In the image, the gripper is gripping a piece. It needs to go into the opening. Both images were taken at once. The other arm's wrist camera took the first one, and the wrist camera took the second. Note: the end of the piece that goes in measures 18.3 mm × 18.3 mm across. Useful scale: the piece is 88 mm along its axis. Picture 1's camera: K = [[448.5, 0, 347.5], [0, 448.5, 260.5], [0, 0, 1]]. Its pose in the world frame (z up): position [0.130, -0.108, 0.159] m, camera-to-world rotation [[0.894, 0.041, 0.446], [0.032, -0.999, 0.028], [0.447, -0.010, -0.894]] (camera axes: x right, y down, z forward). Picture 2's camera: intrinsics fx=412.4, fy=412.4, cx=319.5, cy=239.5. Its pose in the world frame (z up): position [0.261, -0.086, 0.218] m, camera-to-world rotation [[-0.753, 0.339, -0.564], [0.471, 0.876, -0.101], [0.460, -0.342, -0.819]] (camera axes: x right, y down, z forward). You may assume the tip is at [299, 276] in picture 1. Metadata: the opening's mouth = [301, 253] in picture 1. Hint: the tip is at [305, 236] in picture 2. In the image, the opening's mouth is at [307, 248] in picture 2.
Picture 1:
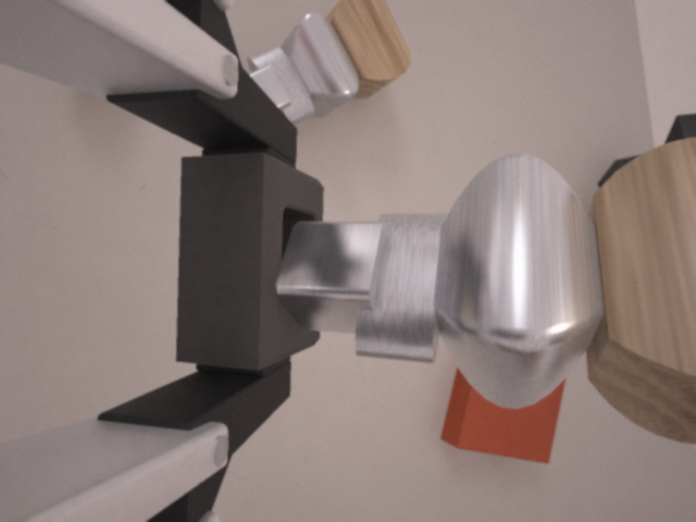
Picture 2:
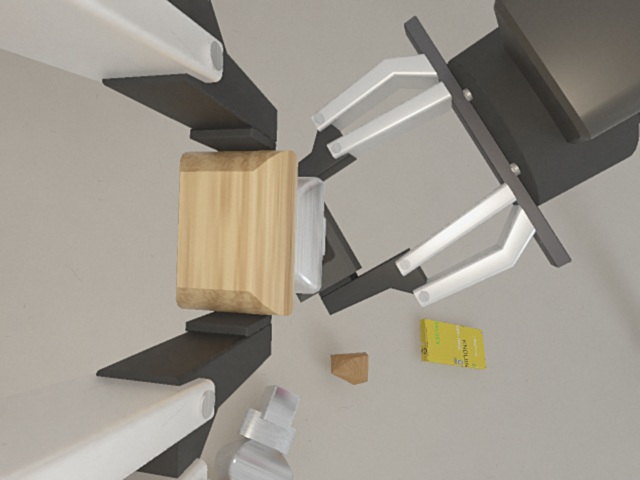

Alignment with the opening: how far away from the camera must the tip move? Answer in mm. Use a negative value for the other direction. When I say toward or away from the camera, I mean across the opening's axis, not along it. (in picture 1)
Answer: +2

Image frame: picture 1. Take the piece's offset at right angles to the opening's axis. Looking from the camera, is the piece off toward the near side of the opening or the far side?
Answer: Near side

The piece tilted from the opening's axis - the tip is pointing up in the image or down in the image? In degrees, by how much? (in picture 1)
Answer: 0°

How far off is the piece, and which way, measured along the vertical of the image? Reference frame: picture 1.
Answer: 5 mm toward the bottom

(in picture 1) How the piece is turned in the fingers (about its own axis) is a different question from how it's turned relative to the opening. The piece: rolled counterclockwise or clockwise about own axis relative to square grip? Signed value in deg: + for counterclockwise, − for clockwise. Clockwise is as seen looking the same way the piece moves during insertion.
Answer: 0

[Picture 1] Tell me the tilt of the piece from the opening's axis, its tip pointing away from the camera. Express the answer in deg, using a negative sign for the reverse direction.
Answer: +1

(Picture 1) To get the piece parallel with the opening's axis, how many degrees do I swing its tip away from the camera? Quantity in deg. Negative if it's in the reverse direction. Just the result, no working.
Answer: -1

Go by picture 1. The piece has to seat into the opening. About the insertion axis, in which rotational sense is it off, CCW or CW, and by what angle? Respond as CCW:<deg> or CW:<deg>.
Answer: CW:32

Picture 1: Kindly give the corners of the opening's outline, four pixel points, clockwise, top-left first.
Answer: [284, 205], [318, 215], [316, 293], [281, 299]

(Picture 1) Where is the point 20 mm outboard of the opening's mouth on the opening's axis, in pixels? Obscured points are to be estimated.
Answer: [390, 255]

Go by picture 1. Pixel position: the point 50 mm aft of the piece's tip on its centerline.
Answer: [550, 286]

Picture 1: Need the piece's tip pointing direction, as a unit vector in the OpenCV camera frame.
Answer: [-0.95, -0.02, 0.32]

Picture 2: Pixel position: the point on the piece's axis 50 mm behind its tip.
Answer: [267, 233]

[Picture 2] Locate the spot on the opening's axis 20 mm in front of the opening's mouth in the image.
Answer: [294, 250]

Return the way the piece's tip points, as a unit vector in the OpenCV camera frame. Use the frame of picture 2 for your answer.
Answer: [0.20, 0.01, 0.98]

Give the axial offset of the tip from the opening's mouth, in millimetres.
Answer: 0 mm

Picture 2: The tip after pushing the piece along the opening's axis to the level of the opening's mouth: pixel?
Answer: [305, 236]

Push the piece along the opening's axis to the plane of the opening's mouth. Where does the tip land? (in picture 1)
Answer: [297, 276]
